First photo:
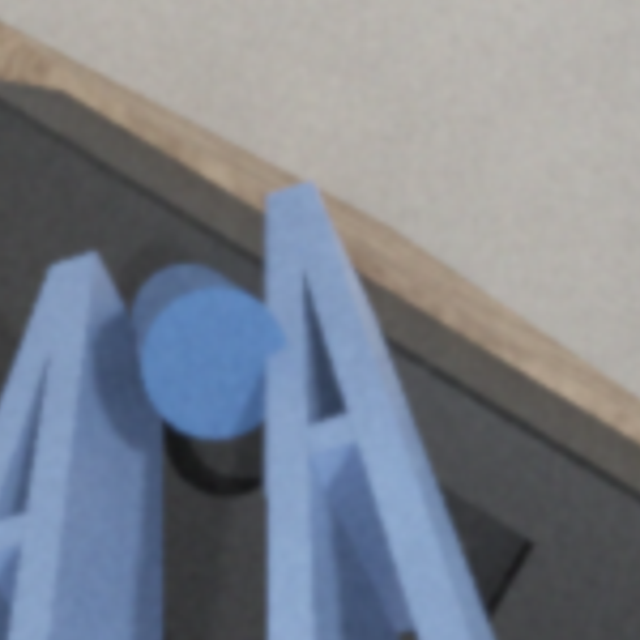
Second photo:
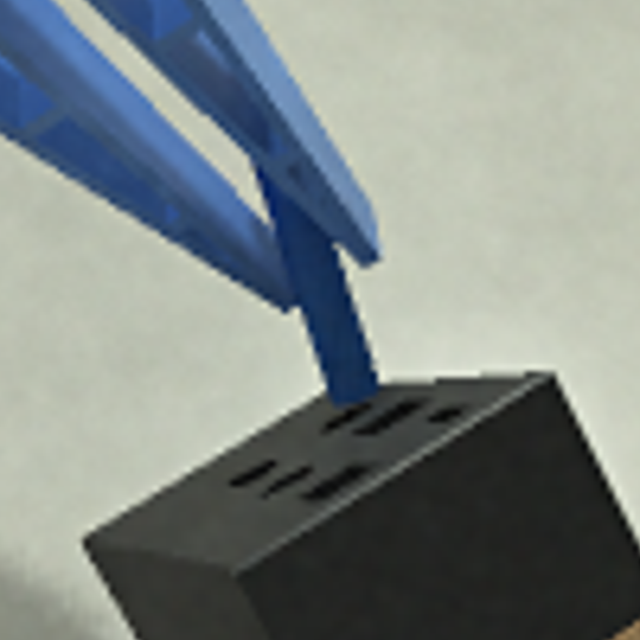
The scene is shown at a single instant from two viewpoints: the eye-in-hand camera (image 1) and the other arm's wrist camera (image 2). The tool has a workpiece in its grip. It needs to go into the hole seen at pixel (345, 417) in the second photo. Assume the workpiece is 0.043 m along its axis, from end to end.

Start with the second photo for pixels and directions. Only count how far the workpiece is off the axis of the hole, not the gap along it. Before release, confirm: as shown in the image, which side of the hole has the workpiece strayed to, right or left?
Right
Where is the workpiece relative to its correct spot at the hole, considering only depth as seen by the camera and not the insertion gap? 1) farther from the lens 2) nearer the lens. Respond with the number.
1
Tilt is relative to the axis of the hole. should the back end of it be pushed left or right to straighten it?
left
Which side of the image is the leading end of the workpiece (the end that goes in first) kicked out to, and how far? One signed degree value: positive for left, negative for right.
9°
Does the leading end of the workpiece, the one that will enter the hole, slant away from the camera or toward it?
away
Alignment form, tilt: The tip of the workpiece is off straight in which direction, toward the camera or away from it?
The tip is off straight by 7° away from the camera.
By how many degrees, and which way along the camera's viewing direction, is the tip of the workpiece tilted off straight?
7° away from the camera
